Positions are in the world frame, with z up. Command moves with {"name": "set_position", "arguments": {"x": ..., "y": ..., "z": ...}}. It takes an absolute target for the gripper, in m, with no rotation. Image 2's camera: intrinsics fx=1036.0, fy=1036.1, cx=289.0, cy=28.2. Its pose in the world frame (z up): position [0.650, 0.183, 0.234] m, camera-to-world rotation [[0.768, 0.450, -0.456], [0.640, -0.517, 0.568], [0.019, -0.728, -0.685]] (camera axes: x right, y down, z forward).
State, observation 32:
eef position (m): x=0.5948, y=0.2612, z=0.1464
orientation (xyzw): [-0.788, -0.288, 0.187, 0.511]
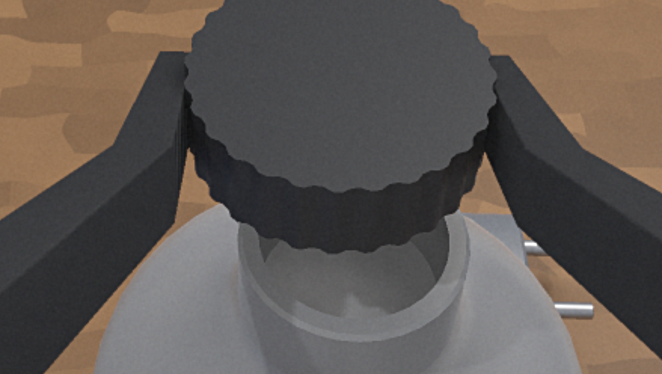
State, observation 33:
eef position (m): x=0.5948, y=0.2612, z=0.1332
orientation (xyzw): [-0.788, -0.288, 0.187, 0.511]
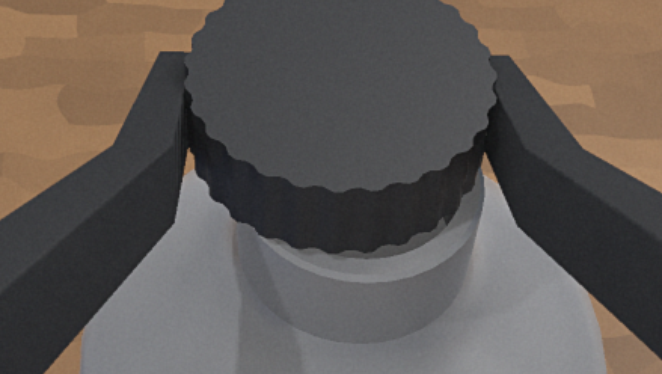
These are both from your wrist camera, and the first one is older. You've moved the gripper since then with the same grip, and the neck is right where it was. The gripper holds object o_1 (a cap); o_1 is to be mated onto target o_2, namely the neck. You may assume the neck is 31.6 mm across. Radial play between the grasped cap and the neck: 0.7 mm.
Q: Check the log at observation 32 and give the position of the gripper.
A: x=0.5948, y=0.2612, z=0.1464
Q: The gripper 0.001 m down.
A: {"name": "set_position", "arguments": {"x": 0.5948, "y": 0.2612, "z": 0.1322}}
